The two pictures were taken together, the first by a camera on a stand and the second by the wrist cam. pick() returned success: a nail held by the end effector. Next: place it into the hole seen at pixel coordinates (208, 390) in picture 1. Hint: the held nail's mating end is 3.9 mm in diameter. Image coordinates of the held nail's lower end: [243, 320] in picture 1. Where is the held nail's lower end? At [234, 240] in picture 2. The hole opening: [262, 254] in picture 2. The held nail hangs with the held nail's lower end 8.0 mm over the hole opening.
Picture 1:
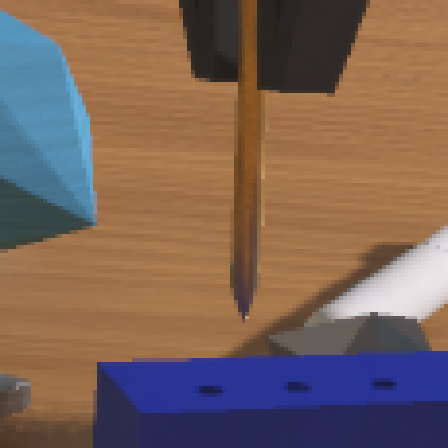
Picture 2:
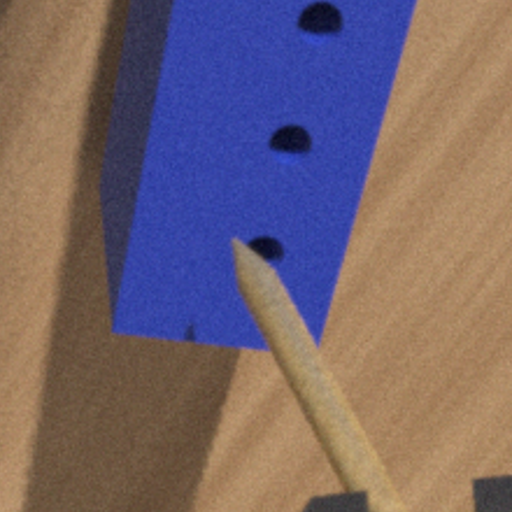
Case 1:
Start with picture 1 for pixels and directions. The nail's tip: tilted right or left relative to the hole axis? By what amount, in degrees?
Right, 2°
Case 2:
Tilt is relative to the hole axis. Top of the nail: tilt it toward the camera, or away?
Away
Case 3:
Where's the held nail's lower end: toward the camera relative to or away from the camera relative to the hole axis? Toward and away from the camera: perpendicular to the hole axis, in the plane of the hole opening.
Away
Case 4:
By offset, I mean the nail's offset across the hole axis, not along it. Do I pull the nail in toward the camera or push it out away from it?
Pull it in toward the camera, 7 mm.
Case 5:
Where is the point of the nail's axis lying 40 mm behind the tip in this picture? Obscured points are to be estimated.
[253, 65]
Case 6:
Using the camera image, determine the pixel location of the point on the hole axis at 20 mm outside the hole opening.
[218, 245]
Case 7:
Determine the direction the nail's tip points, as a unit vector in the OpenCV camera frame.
[-0.11, 0.85, 0.52]
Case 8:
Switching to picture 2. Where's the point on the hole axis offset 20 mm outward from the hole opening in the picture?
[286, 369]
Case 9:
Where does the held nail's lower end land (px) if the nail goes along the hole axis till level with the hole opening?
[226, 197]
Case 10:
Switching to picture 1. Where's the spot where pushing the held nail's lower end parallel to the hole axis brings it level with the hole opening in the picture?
[239, 377]
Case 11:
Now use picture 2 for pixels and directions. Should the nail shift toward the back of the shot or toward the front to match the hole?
Toward the back
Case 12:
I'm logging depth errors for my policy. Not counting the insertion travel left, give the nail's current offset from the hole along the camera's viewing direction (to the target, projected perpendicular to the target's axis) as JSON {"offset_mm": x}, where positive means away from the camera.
{"offset_mm": -7}
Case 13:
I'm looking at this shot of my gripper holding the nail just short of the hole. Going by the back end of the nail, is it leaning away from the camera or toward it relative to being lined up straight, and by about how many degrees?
Away from the camera, 13°
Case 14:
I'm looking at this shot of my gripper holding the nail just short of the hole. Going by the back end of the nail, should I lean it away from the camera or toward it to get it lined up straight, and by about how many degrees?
Toward the camera, 13°
